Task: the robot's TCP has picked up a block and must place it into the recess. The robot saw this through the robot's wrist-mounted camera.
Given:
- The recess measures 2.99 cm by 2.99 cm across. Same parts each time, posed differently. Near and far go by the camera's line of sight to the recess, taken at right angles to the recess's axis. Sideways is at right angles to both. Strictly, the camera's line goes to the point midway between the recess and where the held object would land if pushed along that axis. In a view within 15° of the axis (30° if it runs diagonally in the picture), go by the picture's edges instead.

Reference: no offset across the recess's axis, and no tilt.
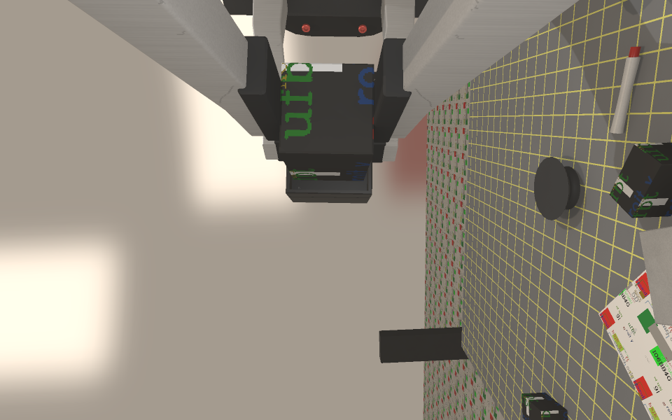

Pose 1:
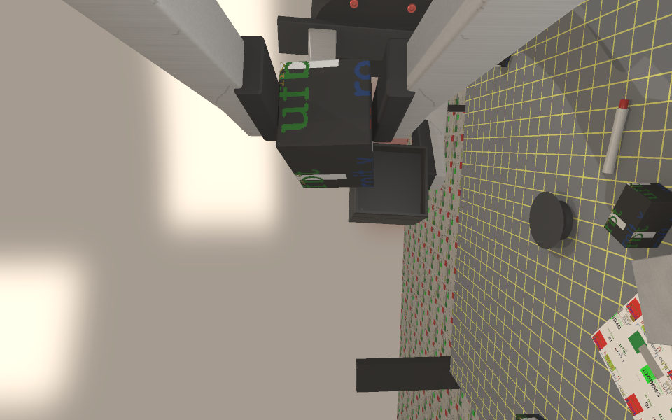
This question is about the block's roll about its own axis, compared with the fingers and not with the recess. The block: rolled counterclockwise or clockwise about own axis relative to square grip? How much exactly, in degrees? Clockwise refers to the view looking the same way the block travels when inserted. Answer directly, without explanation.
0 degrees
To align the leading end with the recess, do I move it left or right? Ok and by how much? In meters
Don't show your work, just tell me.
right, 0.0234 m
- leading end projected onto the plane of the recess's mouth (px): (333, 176)

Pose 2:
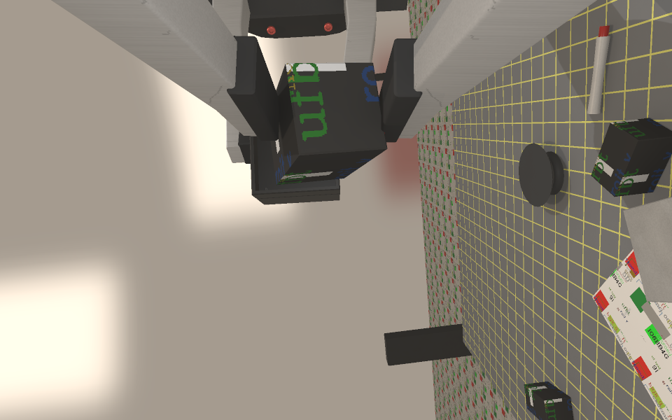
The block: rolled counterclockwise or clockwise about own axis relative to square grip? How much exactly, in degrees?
counterclockwise, 10 degrees
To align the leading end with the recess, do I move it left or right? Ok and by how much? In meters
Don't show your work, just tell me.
left, 0.0044 m
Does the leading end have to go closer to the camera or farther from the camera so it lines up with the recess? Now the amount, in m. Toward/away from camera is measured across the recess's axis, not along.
farther, 0.0023 m
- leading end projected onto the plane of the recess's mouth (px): (306, 151)

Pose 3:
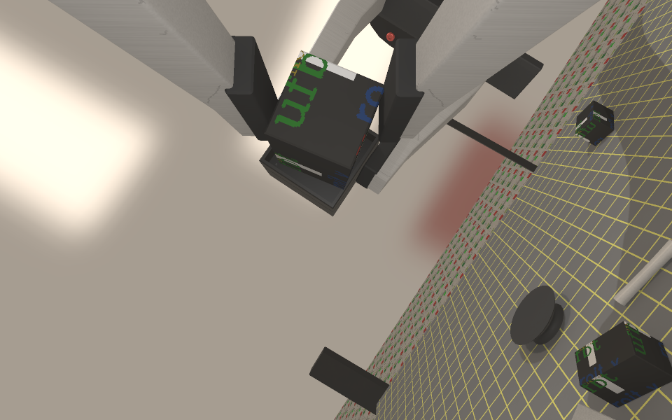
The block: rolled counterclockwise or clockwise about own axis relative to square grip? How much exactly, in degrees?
clockwise, 22 degrees
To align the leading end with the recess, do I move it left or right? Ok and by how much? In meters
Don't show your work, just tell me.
left, 0.0018 m
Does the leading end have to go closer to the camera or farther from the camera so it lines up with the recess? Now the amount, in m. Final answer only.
closer, 0.0004 m
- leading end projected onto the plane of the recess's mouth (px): (325, 146)

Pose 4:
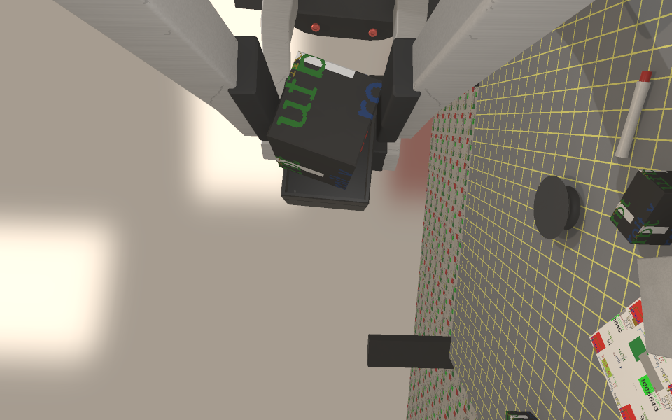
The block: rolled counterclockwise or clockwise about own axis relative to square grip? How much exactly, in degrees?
clockwise, 18 degrees
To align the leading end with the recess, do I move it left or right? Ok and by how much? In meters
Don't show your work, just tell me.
right, 0.0018 m
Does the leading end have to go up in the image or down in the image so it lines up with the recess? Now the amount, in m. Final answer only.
down, 0.0028 m
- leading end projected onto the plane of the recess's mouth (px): (324, 148)

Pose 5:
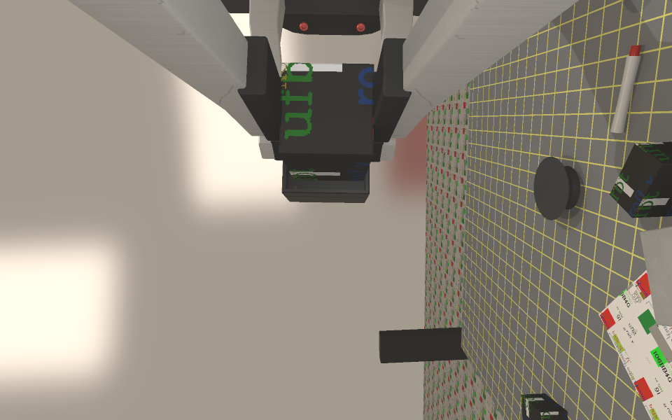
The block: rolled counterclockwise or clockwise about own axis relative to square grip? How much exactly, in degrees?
0 degrees
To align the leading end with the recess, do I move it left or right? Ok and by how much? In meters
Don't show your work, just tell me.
left, 0.0012 m
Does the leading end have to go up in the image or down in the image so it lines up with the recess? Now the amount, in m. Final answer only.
down, 0.0001 m
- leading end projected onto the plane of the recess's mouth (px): (329, 150)

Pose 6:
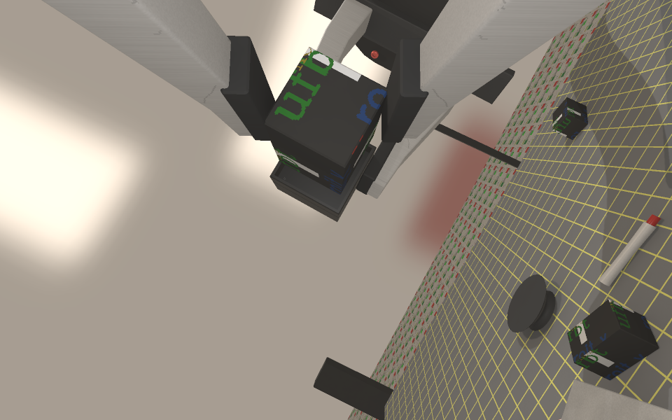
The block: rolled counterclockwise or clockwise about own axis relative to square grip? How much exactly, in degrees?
clockwise, 28 degrees
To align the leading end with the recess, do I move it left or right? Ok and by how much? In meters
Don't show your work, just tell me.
left, 0.0014 m
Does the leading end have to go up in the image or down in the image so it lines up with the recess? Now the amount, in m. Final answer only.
up, 0.0008 m
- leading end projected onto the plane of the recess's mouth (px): (327, 163)

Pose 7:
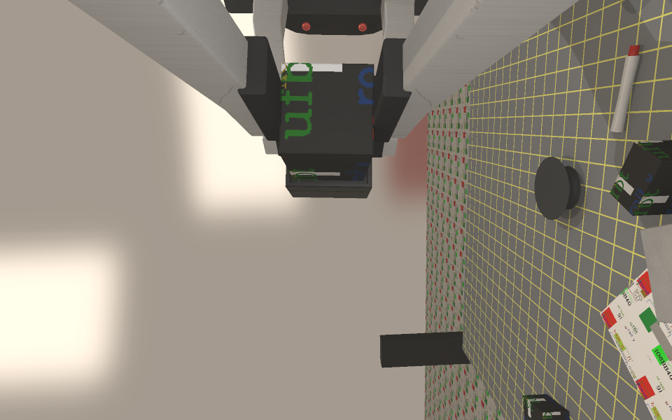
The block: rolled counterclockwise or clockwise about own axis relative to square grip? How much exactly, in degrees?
0 degrees
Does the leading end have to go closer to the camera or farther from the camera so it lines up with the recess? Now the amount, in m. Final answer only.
farther, 0.0026 m
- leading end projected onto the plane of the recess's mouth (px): (329, 151)
